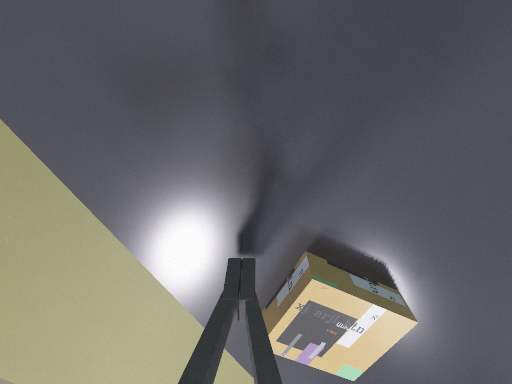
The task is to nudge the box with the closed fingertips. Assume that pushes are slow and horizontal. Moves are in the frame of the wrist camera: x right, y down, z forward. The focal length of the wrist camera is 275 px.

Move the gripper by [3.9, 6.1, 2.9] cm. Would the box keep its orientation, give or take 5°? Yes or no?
No

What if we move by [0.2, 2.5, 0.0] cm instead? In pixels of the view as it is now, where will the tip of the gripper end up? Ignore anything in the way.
[245, 310]

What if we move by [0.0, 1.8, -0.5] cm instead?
[241, 300]

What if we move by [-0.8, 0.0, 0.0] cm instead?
[228, 268]

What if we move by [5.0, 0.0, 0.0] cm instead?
[324, 268]

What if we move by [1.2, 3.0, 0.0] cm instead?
[261, 318]

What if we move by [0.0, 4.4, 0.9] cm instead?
[242, 333]
